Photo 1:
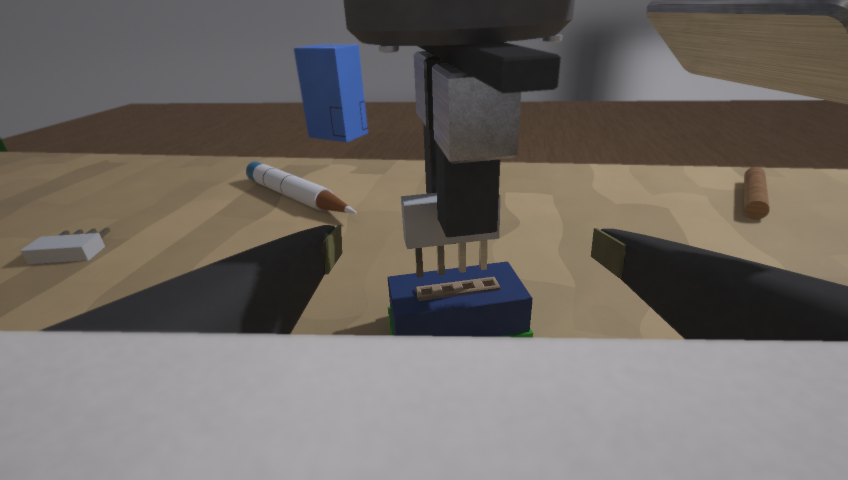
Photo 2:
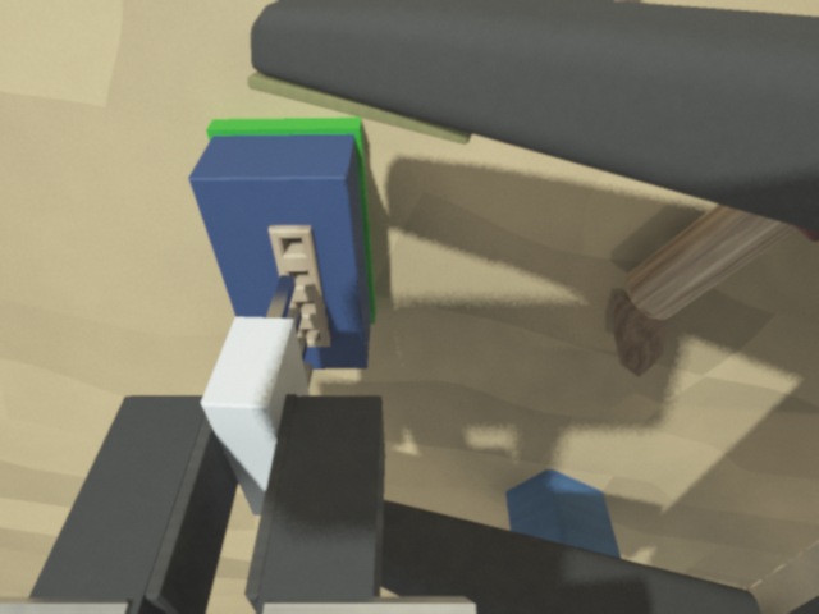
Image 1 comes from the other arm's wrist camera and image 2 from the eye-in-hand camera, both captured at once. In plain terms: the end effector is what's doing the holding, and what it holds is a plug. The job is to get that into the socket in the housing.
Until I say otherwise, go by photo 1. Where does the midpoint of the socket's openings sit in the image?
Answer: (457, 286)
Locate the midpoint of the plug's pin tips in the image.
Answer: (451, 272)
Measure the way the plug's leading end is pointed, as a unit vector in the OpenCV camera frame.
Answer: [0.05, 0.90, 0.44]
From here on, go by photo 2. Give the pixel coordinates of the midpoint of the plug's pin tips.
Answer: (298, 327)
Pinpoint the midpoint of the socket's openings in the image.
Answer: (302, 295)
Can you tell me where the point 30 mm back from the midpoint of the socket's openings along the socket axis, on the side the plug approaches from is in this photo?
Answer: (274, 422)
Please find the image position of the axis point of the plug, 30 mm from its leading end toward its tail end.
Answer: (259, 468)
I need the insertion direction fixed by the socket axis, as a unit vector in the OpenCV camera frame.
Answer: [0.00, -0.69, 0.72]
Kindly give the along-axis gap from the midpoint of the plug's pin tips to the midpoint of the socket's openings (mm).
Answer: 7 mm
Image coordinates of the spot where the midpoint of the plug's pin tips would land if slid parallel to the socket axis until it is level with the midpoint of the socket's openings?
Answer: (303, 303)
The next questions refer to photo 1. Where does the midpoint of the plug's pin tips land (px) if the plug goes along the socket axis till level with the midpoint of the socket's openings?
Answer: (451, 287)
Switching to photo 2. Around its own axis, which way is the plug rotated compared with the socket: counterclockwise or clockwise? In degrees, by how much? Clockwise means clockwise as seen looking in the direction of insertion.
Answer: clockwise, 1 deg
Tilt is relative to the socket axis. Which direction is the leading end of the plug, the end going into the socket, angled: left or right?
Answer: right
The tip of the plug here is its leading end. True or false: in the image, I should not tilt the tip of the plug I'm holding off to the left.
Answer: False
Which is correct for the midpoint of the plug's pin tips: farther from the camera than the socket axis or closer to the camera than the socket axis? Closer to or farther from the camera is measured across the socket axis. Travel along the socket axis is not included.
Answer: farther
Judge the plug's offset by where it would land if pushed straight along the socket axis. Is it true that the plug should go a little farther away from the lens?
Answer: No
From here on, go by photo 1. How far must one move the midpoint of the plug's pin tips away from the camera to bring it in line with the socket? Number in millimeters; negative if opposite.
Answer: 0
